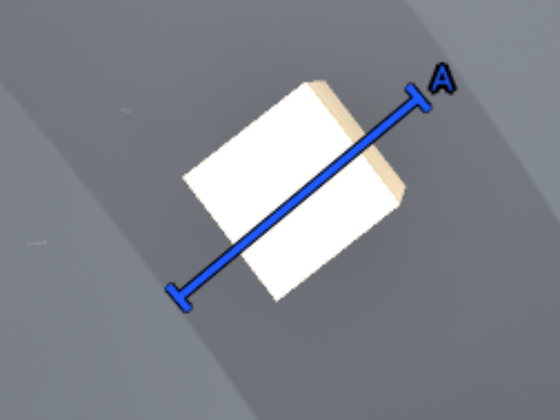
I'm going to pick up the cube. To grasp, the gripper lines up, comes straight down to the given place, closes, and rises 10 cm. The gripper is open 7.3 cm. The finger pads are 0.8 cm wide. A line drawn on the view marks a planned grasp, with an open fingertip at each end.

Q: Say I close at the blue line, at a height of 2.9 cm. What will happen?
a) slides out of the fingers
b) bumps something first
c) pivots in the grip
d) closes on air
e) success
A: e
